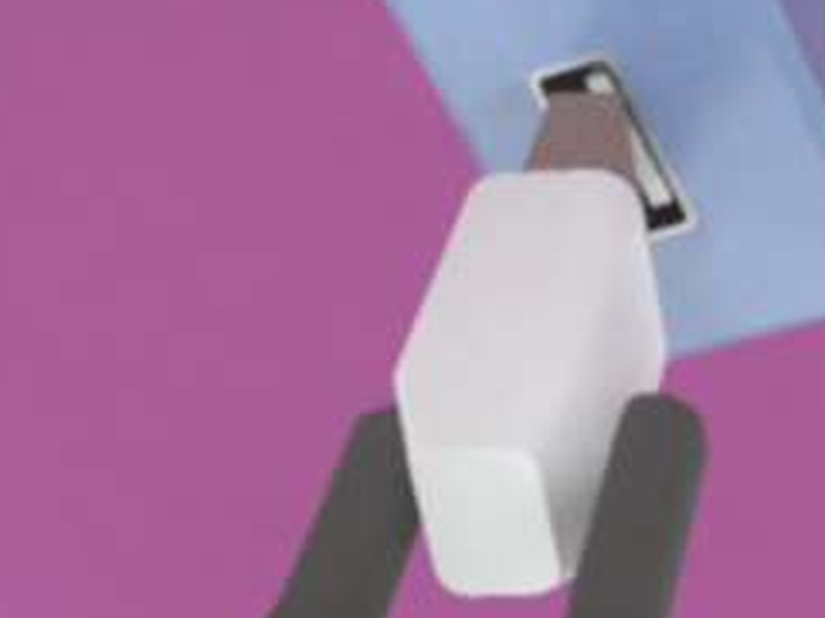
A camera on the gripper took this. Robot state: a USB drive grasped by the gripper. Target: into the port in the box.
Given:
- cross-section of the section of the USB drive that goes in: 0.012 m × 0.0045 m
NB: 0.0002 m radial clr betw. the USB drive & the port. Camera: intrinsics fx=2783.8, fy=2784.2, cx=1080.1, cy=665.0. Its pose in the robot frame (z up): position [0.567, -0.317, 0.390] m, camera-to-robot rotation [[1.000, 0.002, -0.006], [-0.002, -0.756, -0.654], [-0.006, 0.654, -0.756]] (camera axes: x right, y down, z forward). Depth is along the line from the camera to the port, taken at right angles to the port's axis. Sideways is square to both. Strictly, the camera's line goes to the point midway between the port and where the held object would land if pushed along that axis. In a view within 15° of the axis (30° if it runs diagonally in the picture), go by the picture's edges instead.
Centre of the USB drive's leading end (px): (602, 178)
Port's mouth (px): (614, 151)
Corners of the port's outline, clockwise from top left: (534, 78), (605, 57), (691, 221), (622, 240)
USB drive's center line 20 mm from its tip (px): (545, 347)
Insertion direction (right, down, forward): [0.07, -0.67, 0.74]
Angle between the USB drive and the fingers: 0 deg
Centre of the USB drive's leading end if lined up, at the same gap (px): (604, 178)
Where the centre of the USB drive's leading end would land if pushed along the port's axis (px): (612, 152)
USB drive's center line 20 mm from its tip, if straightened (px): (533, 368)

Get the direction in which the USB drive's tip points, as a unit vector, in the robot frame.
[0.02, -0.05, -1.00]

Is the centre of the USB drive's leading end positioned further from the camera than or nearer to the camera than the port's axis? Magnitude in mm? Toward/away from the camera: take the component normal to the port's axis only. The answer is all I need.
0.1 mm further

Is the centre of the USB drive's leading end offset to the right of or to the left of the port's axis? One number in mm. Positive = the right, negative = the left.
-0.1

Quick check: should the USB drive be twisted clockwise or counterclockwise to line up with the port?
counterclockwise

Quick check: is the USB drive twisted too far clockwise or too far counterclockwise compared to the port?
clockwise

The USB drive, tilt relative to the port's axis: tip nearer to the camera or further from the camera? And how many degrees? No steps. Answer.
5 deg further

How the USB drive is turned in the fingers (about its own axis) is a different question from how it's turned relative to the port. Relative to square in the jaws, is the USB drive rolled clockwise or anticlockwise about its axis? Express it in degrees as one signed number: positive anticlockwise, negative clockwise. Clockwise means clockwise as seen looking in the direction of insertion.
0

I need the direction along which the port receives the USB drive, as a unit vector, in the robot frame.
[0.07, 0.02, -1.00]

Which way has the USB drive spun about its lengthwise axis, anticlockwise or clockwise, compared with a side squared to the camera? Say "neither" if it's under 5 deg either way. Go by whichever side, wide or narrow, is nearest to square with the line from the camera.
Anticlockwise

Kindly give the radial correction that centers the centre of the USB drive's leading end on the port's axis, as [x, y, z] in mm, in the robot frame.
[0.1, 0.1, 0.0]
